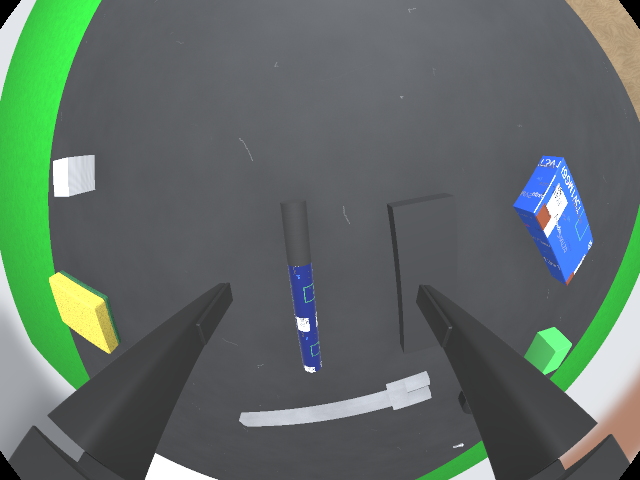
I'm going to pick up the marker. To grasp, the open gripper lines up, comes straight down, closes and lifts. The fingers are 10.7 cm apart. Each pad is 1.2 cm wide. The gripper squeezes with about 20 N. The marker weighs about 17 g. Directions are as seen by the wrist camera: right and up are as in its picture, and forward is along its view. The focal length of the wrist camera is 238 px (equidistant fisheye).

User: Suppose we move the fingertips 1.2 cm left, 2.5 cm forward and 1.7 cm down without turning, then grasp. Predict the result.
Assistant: The fingers miss it, and close on air.

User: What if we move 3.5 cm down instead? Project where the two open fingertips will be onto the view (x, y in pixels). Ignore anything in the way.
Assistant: (236, 345) and (412, 347)

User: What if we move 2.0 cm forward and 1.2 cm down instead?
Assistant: (243, 302) and (404, 304)
